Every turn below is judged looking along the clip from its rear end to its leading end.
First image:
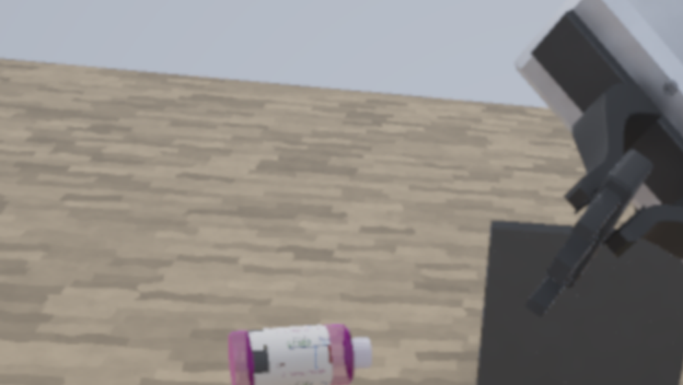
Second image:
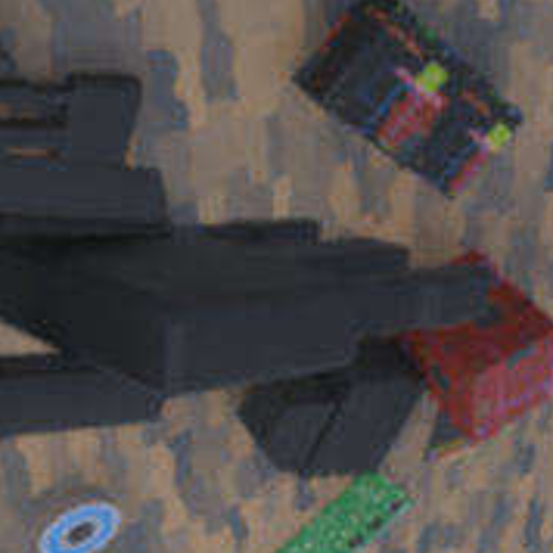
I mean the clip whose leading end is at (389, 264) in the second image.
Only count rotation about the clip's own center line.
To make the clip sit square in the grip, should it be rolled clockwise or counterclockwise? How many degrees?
counterclockwise, 13.2 degrees
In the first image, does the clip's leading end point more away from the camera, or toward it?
toward
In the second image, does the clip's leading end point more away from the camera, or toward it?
away
